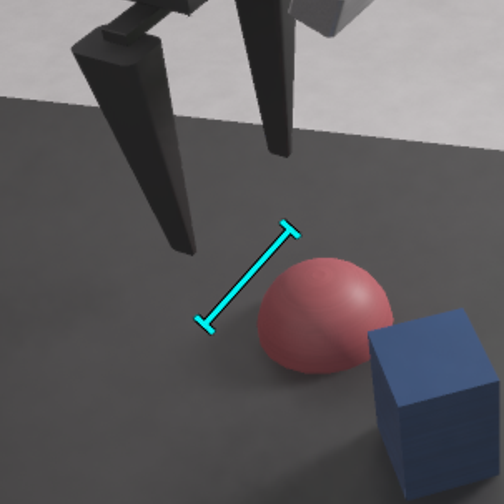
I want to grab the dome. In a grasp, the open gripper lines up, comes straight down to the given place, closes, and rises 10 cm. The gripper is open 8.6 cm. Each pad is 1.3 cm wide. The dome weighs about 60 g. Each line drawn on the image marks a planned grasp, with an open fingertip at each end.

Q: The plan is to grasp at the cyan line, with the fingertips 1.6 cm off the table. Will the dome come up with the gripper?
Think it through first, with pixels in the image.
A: Open fingertips: (204, 324) and (290, 229)
Way in: clear.
Between the pads: nothing. They close 0.9 cm to the side of it.
Answer: No.
